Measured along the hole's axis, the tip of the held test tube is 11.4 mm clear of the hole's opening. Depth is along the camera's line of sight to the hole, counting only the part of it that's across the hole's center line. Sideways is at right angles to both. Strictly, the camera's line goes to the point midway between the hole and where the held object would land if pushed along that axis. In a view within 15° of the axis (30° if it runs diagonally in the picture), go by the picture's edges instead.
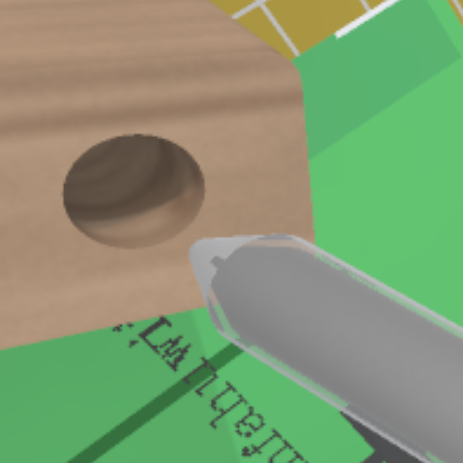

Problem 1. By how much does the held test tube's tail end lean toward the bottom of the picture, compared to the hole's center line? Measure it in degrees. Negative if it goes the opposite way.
-8

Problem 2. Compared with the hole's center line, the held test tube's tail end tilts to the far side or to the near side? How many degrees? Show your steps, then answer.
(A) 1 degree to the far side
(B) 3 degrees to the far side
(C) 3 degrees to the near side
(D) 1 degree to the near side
If it were straight, the held test tube would be seen about 34° from end-on
It's seen about 37° from end-on
Its tail end leans 37 - 34 = 3° to the far side, so its leading end points to the near side
Final answer: B

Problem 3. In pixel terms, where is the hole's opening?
(136, 192)

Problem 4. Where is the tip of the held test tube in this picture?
(204, 252)

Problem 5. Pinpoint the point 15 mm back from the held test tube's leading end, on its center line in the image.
(335, 330)

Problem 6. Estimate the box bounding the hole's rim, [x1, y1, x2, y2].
[62, 134, 205, 248]

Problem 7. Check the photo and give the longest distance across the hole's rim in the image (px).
142

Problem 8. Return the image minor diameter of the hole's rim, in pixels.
113

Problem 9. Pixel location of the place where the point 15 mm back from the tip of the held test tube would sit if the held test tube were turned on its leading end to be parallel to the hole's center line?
(305, 347)

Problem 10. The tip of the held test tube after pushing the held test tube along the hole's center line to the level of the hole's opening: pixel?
(136, 188)

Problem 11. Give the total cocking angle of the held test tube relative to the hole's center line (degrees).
9
